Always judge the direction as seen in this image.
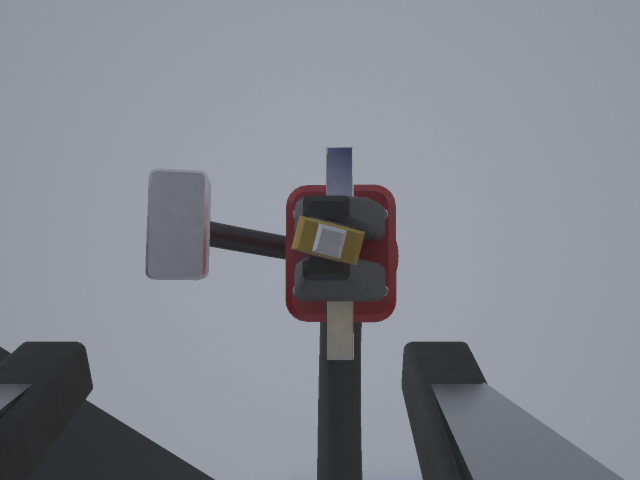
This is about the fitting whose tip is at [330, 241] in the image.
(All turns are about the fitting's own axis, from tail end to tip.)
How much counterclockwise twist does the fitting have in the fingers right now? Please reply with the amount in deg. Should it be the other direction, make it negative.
-14
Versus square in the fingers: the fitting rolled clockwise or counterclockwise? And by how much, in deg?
clockwise, 14 degrees
